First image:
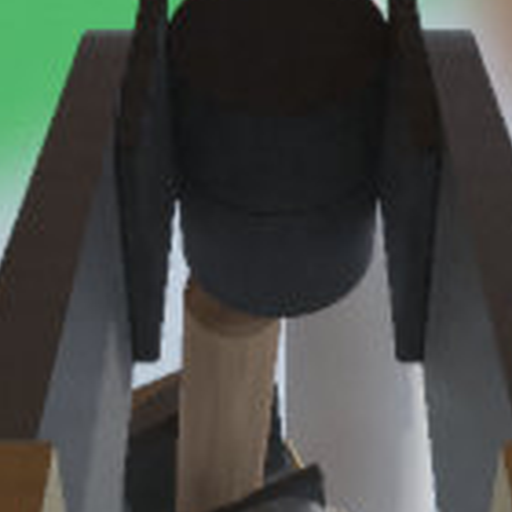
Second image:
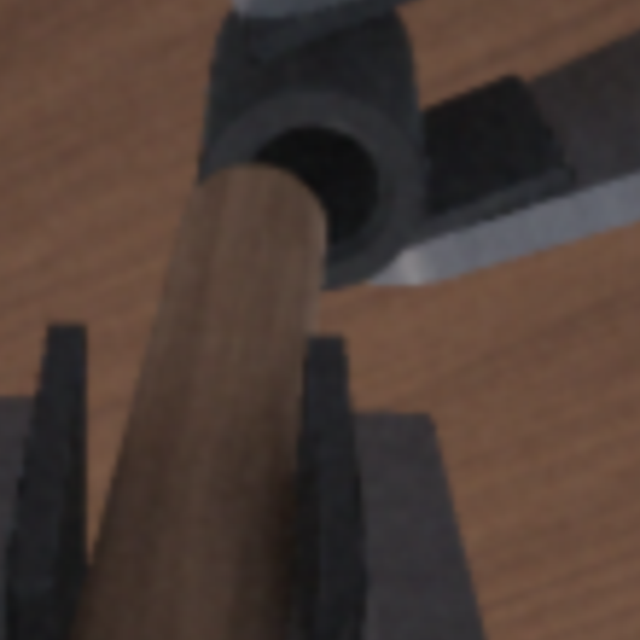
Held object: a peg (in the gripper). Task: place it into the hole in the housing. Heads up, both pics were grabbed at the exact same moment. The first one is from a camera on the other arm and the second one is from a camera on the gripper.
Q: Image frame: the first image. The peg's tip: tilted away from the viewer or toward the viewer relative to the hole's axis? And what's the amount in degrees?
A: 1 deg toward
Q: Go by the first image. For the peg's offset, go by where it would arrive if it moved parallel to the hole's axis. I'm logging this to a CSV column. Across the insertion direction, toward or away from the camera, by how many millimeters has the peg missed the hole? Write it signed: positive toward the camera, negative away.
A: -2.7
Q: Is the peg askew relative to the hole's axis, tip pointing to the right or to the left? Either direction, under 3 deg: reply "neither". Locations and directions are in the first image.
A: Right
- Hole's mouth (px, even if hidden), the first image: (277, 237)
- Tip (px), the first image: (235, 287)
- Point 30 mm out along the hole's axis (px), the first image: (277, 423)
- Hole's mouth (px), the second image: (311, 194)
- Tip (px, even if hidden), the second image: (253, 227)
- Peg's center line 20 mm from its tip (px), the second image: (228, 371)
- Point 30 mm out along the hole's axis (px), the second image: (310, 425)
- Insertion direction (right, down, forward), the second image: [0.07, -0.49, 0.87]
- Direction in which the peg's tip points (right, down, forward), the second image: [0.11, -0.44, 0.89]
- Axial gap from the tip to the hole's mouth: 10.7 mm
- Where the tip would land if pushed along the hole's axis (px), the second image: (258, 158)
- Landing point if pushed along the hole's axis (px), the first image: (232, 214)
